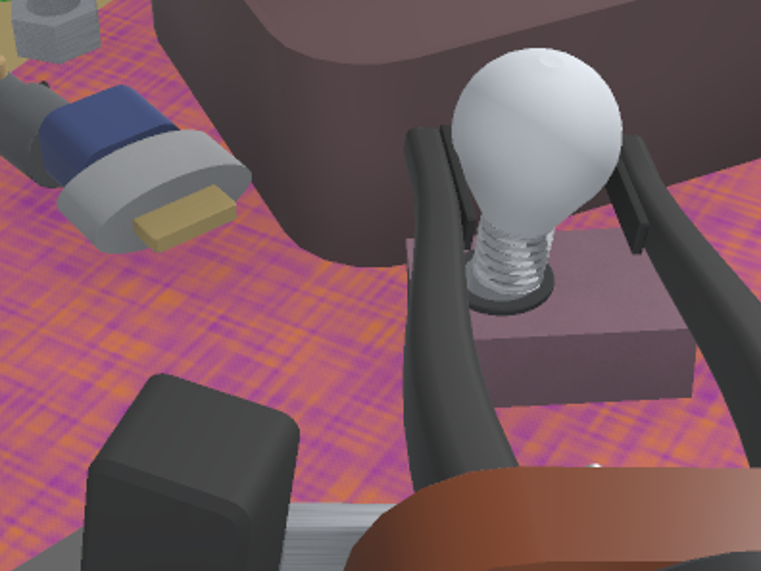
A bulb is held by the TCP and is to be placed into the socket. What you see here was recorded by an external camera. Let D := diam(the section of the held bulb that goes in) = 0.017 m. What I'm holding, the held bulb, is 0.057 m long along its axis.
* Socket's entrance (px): (500, 275)
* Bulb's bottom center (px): (506, 273)
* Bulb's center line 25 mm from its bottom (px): (525, 184)
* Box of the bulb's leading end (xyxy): [473, 253, 540, 295]
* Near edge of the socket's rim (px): (500, 300)
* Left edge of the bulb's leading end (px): (473, 268)
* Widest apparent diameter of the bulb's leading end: 68 px
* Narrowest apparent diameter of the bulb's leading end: 40 px
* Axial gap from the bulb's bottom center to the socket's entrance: 5.4 mm
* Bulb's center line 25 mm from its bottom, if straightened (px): (508, 184)
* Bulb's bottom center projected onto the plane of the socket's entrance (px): (506, 292)

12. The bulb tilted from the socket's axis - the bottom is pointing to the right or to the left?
Left

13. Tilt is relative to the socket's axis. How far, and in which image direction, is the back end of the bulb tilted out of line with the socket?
9° to the right

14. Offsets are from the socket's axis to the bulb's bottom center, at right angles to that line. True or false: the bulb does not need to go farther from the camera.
False

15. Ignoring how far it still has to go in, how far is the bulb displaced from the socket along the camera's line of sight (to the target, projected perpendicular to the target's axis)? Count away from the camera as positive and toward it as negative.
-5.9 mm

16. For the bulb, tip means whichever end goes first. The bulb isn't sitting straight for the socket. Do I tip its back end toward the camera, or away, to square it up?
Toward

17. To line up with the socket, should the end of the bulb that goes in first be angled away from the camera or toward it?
away

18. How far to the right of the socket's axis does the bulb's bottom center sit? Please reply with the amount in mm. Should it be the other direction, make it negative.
1.4

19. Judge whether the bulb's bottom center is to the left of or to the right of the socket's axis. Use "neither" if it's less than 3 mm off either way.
neither
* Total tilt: 9°
